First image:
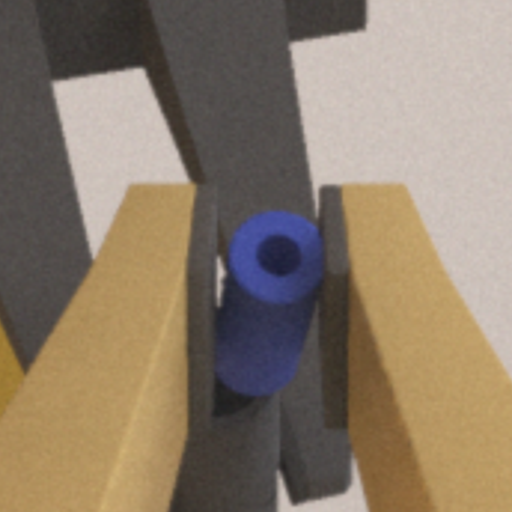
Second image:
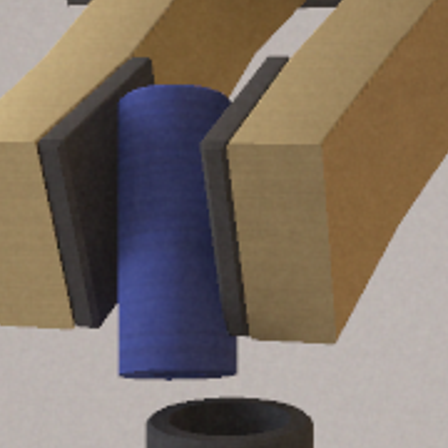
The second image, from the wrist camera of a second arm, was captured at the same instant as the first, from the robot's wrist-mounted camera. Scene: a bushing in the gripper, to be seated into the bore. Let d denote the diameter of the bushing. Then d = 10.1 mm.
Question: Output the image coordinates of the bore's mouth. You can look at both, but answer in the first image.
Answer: (217, 378)
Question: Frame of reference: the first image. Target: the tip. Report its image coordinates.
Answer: (254, 352)
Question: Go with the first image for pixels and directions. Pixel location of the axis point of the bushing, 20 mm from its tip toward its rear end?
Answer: (274, 273)
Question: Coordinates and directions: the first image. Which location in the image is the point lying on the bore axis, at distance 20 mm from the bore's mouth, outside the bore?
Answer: (213, 252)
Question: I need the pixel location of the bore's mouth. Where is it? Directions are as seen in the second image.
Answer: (229, 417)
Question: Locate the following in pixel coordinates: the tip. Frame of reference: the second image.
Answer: (177, 374)
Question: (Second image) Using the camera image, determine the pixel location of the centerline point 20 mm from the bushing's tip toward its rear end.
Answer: (176, 147)
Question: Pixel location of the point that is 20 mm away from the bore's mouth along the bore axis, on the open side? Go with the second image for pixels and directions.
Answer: (227, 181)
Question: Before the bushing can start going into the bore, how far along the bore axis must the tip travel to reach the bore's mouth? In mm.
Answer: 3.6 mm
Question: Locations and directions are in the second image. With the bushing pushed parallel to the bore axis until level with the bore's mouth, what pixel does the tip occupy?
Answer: (178, 416)
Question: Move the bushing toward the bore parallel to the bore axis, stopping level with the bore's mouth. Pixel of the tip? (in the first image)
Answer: (255, 373)
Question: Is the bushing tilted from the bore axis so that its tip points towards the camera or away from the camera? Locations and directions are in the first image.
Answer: away
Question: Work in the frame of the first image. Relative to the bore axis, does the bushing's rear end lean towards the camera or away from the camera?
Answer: towards
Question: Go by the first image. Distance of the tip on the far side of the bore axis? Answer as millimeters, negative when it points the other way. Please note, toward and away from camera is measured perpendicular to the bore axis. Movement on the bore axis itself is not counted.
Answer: +0.6
